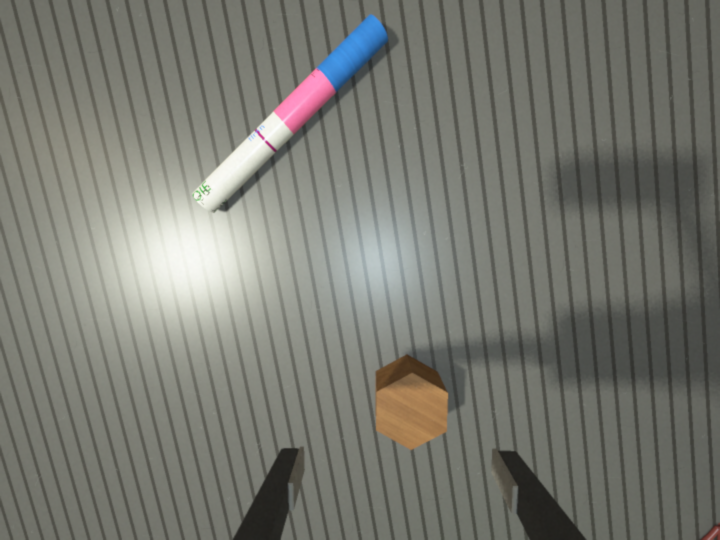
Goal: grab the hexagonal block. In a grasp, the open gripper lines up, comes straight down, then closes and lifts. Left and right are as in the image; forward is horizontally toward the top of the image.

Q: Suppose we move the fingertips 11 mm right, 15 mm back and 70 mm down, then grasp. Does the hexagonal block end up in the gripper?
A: Yes
